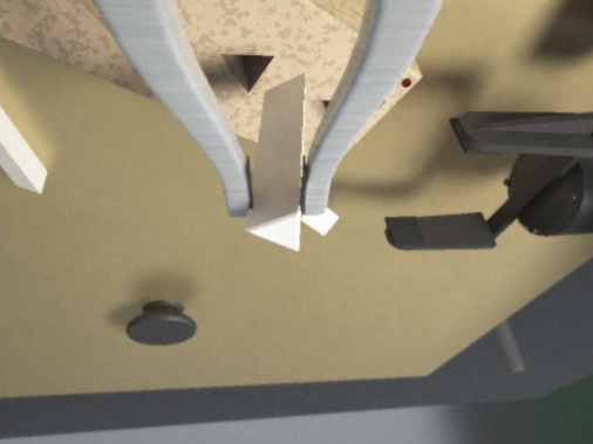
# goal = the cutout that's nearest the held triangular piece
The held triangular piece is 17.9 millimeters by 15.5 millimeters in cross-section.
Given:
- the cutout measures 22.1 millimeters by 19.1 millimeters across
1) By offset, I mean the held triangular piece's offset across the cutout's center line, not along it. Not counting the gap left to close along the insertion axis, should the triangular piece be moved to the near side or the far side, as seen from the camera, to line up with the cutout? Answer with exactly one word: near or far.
far
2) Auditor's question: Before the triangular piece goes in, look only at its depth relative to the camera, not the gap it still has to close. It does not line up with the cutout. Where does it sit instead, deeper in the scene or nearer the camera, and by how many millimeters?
Nearer the camera, 1.6 mm
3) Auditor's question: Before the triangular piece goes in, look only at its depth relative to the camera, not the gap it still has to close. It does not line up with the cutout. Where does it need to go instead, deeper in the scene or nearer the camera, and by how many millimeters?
Deeper in the scene, 1.6 mm
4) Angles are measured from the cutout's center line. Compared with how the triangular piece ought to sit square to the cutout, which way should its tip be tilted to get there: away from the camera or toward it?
Toward it
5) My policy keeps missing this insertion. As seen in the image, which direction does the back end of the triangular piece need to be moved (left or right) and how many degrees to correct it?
Right, 8 degrees
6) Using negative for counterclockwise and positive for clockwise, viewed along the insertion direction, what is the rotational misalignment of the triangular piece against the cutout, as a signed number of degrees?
-34°
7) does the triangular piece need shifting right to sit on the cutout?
no
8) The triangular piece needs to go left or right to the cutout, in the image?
Left
